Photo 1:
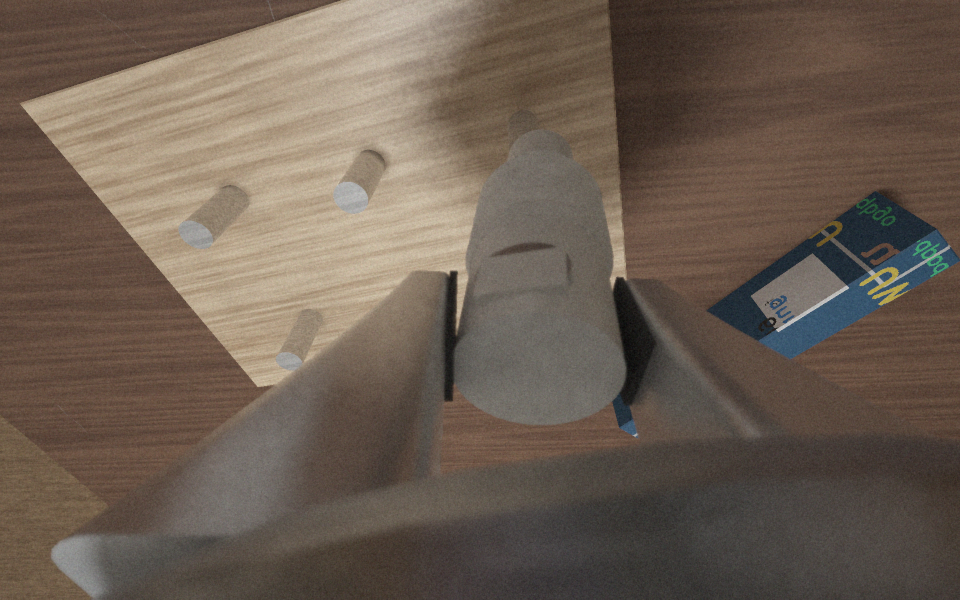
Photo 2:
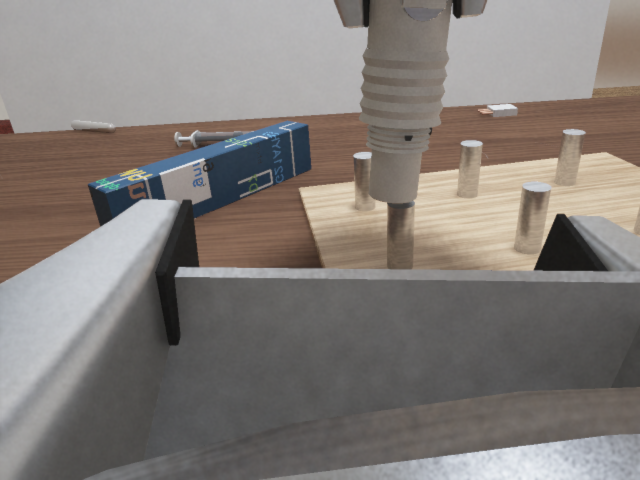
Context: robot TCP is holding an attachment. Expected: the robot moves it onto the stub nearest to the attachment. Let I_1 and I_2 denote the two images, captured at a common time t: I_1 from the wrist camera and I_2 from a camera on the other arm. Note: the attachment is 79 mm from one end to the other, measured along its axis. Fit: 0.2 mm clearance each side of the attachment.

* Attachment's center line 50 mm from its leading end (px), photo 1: [538, 265]
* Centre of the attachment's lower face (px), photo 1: [539, 161]
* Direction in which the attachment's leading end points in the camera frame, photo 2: [-0.02, 0.91, 0.42]
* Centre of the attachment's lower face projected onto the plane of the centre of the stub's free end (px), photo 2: [392, 202]
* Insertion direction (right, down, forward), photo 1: [0.02, -0.62, 0.79]
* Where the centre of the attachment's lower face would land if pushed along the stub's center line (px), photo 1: [539, 157]

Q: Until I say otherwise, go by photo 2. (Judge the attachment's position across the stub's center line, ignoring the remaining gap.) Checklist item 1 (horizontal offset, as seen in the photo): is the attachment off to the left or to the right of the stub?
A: Left

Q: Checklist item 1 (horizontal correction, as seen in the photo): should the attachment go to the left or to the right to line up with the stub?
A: Right
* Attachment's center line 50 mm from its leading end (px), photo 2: [405, 59]
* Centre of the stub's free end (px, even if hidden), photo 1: [528, 155]
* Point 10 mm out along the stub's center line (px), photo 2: [401, 179]

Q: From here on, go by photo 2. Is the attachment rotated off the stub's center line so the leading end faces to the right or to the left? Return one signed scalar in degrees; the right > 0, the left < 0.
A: -5

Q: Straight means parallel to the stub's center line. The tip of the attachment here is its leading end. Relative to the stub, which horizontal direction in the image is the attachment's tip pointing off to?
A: Left
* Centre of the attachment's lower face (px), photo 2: [392, 195]

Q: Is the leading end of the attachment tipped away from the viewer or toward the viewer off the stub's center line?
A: Toward

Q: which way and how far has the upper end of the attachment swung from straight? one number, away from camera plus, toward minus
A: +4°

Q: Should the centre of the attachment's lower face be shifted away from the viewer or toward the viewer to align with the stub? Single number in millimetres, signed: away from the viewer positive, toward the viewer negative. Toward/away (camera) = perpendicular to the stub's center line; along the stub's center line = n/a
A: -0.4
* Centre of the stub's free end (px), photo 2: [401, 203]
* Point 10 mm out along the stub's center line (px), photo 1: [530, 168]

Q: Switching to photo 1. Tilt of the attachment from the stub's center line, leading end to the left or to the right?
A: Right
